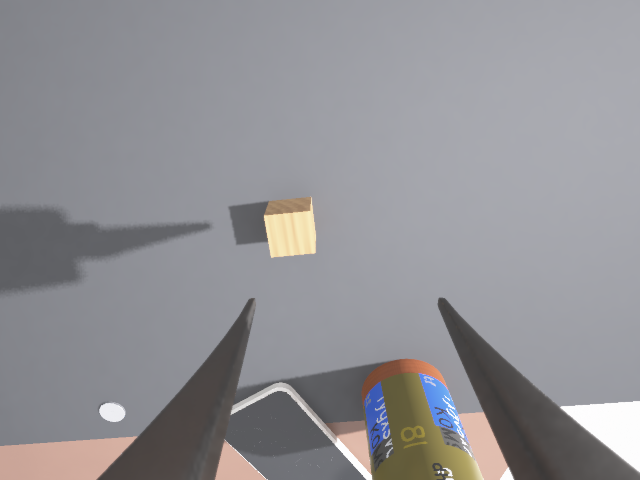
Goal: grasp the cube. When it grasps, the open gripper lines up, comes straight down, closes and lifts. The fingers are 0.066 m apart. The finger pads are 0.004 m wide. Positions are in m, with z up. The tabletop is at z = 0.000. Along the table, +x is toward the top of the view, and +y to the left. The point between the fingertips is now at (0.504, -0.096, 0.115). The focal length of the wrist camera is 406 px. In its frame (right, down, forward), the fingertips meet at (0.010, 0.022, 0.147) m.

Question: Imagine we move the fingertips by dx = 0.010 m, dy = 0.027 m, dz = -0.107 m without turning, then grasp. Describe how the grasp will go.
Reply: The fingers miss it, and close on air.

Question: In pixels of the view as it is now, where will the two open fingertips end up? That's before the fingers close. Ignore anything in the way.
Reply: (234, 189) and (345, 189)
